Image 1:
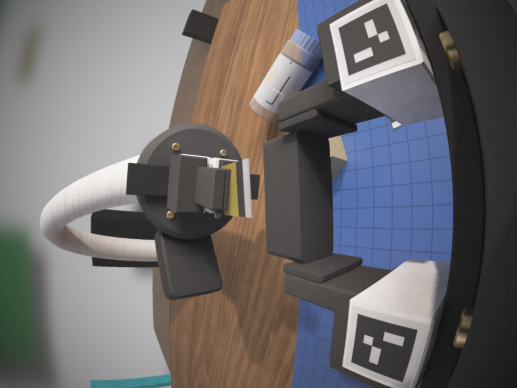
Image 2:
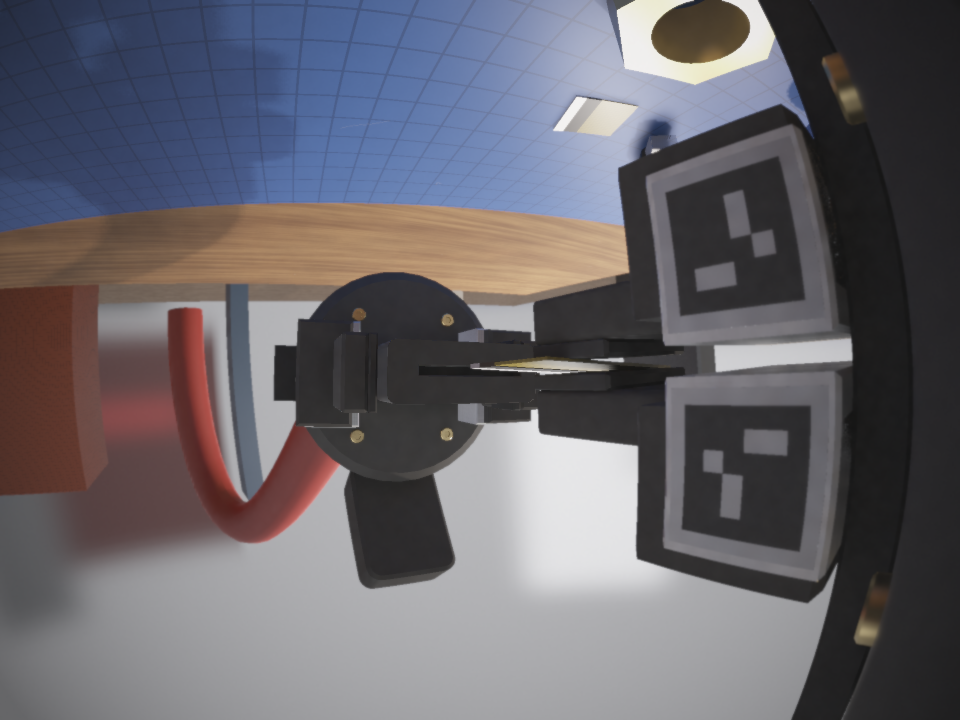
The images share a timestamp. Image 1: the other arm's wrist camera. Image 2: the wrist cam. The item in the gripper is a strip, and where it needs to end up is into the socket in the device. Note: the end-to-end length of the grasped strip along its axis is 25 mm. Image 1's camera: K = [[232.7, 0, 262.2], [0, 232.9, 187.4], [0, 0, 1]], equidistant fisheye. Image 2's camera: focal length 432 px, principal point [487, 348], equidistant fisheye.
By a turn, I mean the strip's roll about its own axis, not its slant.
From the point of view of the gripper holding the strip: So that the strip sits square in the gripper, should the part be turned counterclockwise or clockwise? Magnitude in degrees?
5 deg counterclockwise

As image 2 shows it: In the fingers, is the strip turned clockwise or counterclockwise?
clockwise

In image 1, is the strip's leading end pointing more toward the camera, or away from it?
toward

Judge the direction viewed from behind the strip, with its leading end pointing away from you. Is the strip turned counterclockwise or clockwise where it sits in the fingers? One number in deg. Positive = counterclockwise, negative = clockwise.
-5
